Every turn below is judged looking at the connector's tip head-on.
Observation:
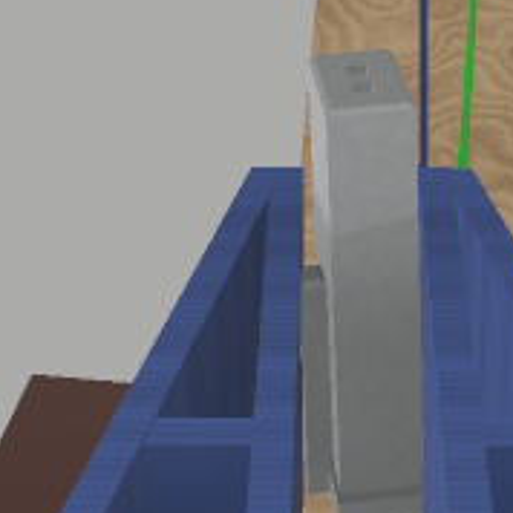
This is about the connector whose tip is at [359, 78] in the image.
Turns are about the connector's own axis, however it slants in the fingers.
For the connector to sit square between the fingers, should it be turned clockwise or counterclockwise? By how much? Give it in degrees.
8 degrees clockwise
